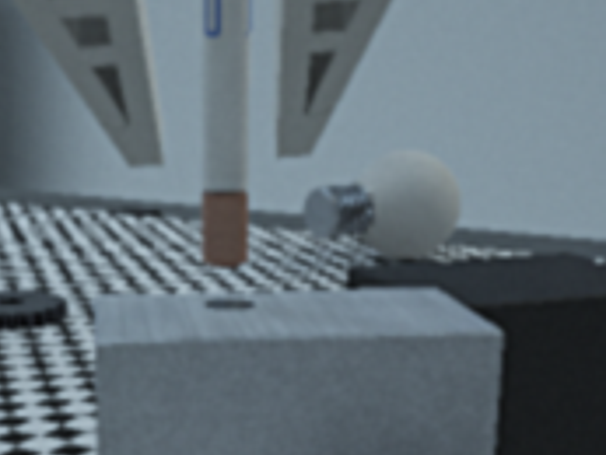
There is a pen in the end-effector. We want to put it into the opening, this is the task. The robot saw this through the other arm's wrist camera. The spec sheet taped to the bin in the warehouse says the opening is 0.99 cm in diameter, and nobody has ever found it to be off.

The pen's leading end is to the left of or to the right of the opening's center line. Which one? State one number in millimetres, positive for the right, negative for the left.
-0.9

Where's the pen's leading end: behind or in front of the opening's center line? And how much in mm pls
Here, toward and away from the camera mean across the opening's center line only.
Unclear from this view: probably between 8.0 mm in front and 5.0 mm behind. A closer look or another angle would help.
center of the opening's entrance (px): (229, 304)
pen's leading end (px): (225, 264)
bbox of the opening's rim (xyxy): [203, 298, 255, 310]
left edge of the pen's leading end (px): (207, 264)
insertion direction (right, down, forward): [-0.01, 0.97, 0.23]
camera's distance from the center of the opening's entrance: 19.8 cm
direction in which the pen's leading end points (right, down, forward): [0.00, 0.97, 0.24]
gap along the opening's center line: 7.8 mm
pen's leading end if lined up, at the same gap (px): (229, 264)
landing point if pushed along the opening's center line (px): (224, 304)
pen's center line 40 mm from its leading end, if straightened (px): (226, 45)
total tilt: 0°
